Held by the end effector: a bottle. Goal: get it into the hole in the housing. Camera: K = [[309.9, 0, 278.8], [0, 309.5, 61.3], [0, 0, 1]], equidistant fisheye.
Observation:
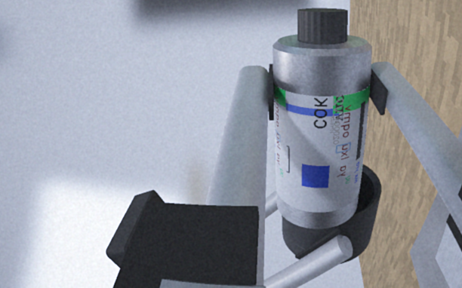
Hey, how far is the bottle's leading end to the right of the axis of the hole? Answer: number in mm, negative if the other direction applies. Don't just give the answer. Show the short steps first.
Leading end at (316, 204), hole at (331, 184)
Gap along the axis ≈ 2.8 mm
Pushed straight in, it lands at (316, 208)
Its miss has a component of 13.1 px to the left
Scale that way ≈ 1.89 px/mm
Offset = 13.1 / 1.89 = 6.9 mm
=> -6.9
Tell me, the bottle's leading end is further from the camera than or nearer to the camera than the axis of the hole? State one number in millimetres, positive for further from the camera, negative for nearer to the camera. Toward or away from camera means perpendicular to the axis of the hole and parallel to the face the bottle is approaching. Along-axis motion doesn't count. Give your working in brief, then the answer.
Leading end at (316, 204), hole at (331, 184)
Gap along the axis ≈ 2.8 mm
Pushed straight in, it lands at (316, 208)
Its miss has a component of 24.6 px nearer to the camera
Scale that way ≈ 1.24 px/mm
Offset = 24.6 / 1.24 = 19.8 mm
=> -19.8
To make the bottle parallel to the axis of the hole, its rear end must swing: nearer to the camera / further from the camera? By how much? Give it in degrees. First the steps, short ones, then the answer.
Leading end at (316, 204)
50 mm back along its center line: (320, 114)
If it were straight, that would be at (321, 117)
The difference has a component of 3.2 px further from the camera
At about 1.09 px/mm, that's 3.2 / 1.09 = 2.9 mm
Its rear end leans asin(2.9 / 50) = 3° that way, so its leading end points nearer to the camera
=> nearer, 3°
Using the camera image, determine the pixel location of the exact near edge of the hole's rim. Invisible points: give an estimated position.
(329, 214)
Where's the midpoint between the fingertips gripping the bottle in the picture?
(318, 73)
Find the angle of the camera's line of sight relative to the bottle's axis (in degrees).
50°
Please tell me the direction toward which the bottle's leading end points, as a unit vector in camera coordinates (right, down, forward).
[0.02, 0.97, 0.24]
